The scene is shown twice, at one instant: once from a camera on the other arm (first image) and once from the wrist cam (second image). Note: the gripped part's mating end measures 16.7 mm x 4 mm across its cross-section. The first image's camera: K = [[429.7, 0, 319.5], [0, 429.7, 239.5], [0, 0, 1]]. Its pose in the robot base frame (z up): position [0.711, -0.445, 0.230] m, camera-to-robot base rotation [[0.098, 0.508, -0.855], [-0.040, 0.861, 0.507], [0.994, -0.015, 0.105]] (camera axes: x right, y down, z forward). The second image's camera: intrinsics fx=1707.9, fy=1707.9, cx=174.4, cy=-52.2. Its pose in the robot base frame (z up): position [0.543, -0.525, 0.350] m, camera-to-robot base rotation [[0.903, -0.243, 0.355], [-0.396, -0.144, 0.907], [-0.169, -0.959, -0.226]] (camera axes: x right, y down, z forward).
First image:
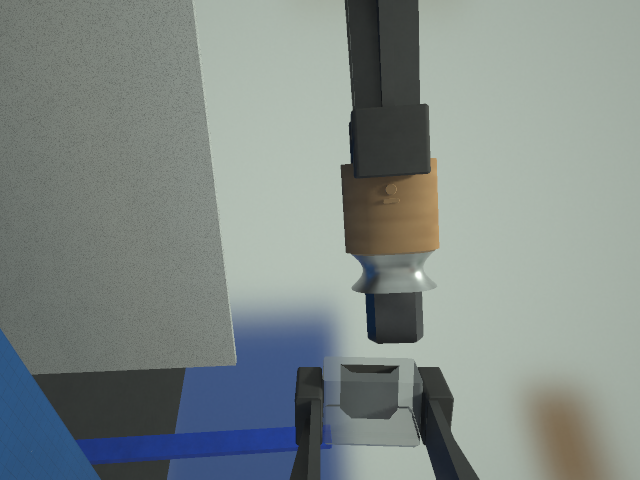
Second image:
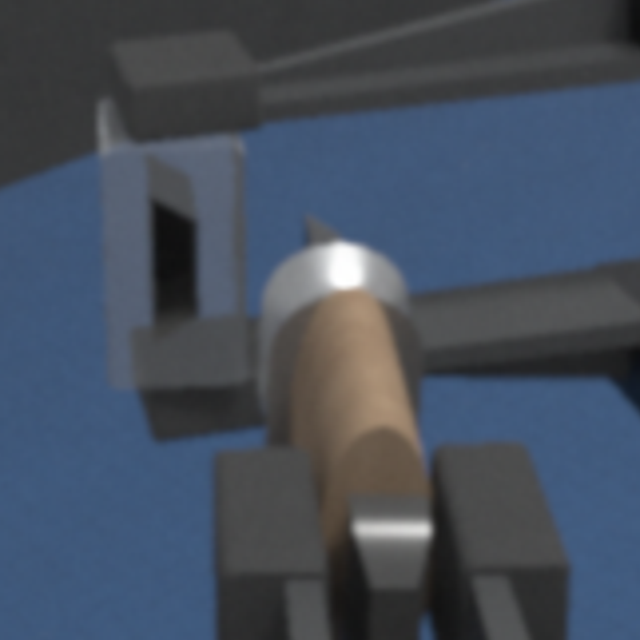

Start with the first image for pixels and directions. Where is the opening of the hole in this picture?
[370, 368]
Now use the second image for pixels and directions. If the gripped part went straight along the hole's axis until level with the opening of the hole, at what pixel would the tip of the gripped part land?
[301, 221]
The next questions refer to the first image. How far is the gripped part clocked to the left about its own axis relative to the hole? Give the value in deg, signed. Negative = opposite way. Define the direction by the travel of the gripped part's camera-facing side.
2
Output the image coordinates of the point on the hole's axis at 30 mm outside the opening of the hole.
[372, 283]
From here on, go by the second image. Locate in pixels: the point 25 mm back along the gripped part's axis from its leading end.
[341, 390]
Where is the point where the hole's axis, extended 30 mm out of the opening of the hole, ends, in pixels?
[188, 379]
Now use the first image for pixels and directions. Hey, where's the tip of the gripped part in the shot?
[396, 340]
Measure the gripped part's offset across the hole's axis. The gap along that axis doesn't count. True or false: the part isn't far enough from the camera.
True
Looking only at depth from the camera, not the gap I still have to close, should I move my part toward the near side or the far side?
Toward the far side.
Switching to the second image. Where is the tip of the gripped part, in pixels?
[318, 275]
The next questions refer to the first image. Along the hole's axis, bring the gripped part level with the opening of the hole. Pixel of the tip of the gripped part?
[394, 394]
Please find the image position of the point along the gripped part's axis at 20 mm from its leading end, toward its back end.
[393, 274]
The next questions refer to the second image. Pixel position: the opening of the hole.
[175, 270]
